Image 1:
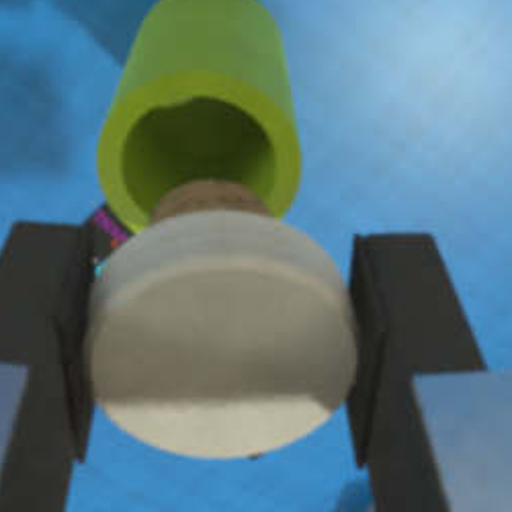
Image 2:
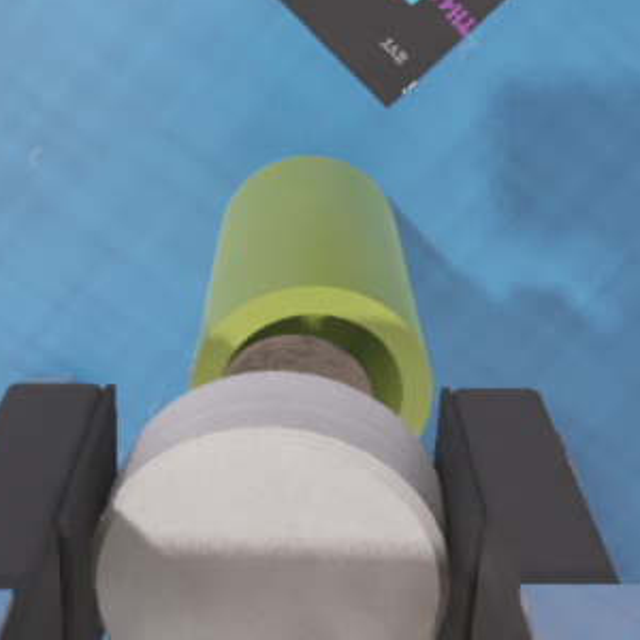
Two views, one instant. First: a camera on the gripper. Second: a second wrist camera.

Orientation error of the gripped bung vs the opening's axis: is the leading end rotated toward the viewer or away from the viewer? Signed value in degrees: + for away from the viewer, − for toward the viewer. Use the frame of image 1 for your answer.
-0.3
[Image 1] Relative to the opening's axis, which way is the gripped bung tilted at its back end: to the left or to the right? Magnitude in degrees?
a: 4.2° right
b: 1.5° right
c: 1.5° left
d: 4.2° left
a
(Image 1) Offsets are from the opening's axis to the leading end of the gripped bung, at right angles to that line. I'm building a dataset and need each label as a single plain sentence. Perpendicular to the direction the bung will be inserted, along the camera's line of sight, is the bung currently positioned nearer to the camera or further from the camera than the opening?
It is positioned further from the camera.
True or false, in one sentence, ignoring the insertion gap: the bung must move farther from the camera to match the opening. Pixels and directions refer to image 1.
False, it must not move farther from the camera.
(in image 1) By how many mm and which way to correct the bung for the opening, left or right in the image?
2.5 mm left
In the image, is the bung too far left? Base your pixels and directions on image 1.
No
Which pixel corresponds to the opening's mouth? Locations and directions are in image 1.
[198, 168]
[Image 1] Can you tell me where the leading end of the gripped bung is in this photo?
[211, 234]
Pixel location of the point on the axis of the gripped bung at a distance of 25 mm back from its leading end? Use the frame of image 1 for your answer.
[222, 350]
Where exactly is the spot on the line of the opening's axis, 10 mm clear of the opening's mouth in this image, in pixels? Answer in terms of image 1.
[195, 201]
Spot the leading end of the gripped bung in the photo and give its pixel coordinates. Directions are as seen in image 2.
[295, 404]
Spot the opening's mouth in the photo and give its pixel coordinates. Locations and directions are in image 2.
[311, 396]
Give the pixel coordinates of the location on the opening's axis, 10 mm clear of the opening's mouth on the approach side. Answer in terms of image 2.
[312, 443]
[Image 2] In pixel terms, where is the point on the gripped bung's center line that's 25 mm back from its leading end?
[273, 558]
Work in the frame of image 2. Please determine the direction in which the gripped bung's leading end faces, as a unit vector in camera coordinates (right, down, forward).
[-0.01, -0.28, 0.96]
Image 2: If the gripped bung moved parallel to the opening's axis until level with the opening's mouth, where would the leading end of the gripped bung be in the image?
[295, 358]
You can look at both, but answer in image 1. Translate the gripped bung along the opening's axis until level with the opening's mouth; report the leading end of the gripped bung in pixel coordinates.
[212, 199]
